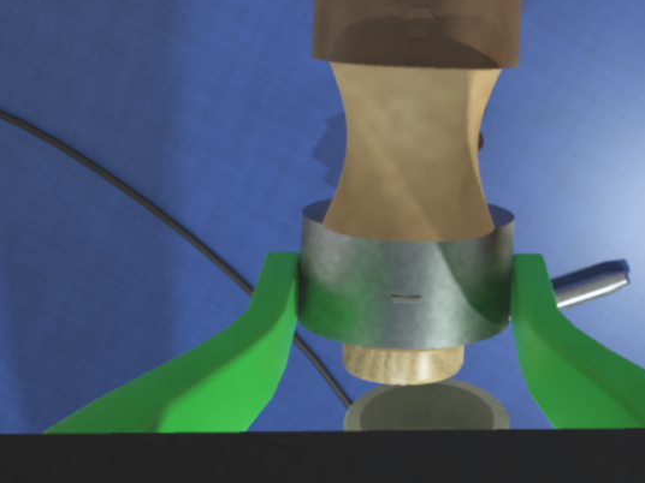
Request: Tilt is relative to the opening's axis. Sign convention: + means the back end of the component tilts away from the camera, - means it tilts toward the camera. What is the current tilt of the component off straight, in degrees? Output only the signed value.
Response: +11
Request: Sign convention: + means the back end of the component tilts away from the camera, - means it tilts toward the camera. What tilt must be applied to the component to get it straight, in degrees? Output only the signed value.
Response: -11
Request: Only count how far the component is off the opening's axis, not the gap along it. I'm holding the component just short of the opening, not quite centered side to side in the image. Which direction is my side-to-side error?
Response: Leftward.
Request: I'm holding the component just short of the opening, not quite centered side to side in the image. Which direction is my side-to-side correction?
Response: Rightward.
